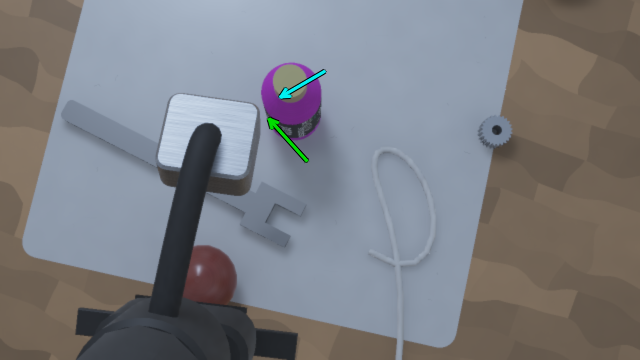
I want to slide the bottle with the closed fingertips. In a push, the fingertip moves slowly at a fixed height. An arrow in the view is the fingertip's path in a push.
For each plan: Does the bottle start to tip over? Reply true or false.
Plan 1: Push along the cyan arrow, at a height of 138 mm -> true
